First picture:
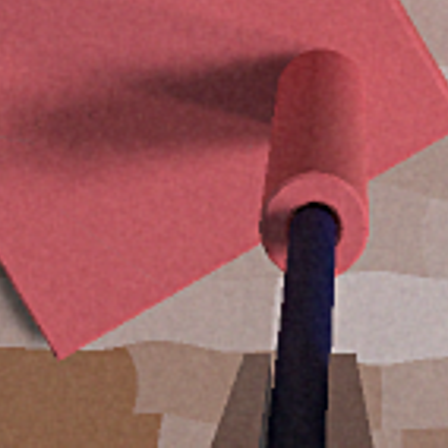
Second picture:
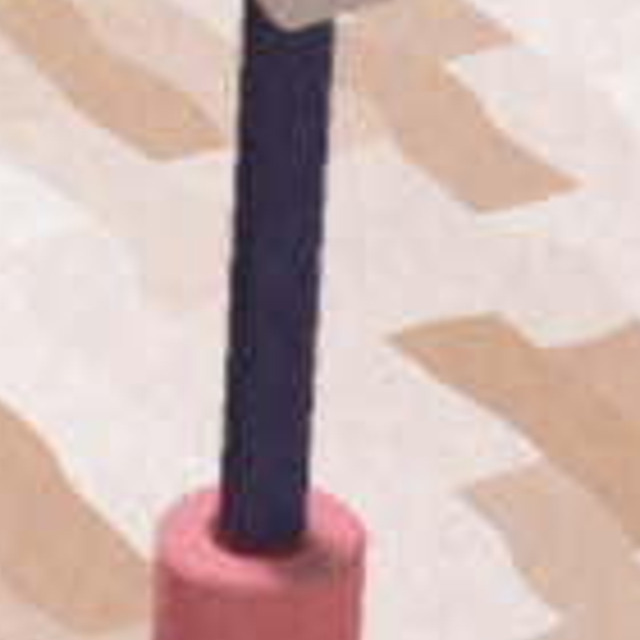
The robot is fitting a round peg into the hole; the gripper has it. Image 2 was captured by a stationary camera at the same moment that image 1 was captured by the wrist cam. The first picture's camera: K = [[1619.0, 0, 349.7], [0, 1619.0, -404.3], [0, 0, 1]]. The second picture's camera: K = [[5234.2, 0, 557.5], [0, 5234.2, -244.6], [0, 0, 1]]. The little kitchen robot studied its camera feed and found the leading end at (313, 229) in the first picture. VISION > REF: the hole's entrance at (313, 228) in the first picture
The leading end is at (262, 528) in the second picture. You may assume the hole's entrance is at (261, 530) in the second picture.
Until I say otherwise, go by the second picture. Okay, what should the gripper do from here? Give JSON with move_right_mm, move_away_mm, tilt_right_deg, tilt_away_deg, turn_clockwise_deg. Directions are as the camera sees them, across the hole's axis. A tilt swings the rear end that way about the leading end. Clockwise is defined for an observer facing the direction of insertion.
{"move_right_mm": -0.1, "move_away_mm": 0.0, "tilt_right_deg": 0, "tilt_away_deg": 0, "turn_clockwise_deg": 0}
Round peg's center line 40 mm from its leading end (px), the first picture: (297, 441)
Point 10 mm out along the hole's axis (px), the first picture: (311, 271)
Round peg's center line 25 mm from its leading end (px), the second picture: (283, 111)
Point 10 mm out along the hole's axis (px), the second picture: (268, 366)
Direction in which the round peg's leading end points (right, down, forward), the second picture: [-0.07, 0.91, 0.41]
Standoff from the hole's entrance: 0.02 cm
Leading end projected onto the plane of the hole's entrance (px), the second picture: (262, 530)
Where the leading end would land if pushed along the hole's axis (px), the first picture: (313, 228)
